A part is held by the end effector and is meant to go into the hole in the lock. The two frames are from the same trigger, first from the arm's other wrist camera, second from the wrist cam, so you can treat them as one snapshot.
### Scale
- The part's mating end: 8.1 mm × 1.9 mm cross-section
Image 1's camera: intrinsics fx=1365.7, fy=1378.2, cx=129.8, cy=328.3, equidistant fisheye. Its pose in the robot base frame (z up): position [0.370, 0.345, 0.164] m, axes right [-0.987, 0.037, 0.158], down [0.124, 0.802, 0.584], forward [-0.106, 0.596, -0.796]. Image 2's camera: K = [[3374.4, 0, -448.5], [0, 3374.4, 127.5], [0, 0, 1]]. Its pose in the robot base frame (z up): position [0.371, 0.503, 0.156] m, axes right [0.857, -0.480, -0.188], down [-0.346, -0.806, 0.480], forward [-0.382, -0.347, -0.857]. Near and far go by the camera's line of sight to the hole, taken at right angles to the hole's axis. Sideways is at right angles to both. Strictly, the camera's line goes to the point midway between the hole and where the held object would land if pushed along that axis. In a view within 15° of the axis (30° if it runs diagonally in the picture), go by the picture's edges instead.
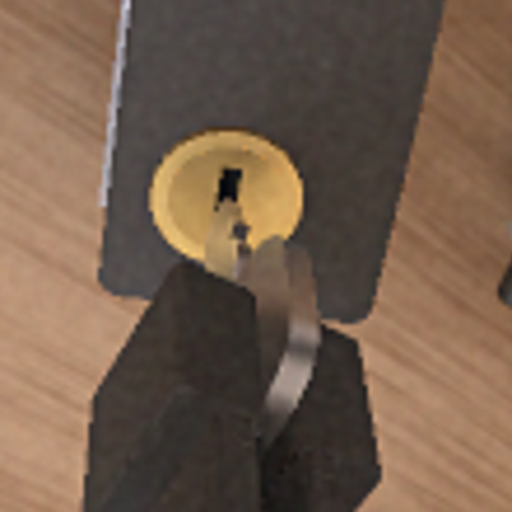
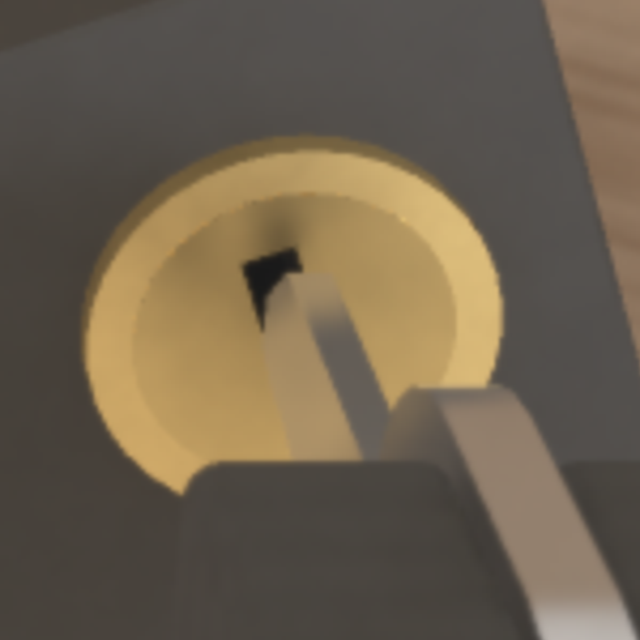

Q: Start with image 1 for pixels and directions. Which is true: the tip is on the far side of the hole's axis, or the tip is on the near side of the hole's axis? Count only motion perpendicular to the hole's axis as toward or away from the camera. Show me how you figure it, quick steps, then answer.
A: Image 1: tip at (226, 208), hole at (226, 200)
Image 2: tip at (286, 321), hole at (293, 337)
Let g be the gap along the axis, d the offset away from image 1's camera, and s the offset to the right in image 1
s ≈ -0.1 mm
In image 1 it looks 0.9 mm out along the axis: 0.49 g + 0.87 d = 0.9
In image 2 it looks -0.8 mm out along the axis: 0.52 g - 0.85 d + 0.08 s = -0.8
Solving: g = 0.1 mm, d = 1.0 mm
So: far side

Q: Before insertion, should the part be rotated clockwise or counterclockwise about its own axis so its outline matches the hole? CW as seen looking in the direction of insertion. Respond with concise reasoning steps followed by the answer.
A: Across its tip, its midline runs from (219, 205) to (233, 211)
Matched to the hole, that would run from (218, 207) to (234, 209)
So it's rolled about 20° clockwise
So: counterclockwise

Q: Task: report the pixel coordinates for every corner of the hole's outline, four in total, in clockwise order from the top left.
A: (221, 166), (242, 169), (231, 232), (211, 230)

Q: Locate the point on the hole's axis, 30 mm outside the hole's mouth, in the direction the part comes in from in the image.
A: (231, 349)

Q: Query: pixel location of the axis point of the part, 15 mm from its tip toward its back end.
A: (230, 275)

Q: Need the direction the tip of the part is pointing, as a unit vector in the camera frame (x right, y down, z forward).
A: [0.03, -0.56, 0.83]

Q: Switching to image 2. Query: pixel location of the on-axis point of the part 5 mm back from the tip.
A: (309, 380)

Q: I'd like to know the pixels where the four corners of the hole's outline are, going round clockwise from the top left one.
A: (239, 263), (295, 245), (346, 410), (292, 427)

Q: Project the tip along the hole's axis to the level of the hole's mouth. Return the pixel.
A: (285, 319)

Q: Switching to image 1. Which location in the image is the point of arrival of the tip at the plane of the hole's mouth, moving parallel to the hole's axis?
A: (226, 207)

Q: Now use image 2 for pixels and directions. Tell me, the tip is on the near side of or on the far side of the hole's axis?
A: near side

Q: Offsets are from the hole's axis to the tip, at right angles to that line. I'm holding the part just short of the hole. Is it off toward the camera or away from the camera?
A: It's off toward the camera.
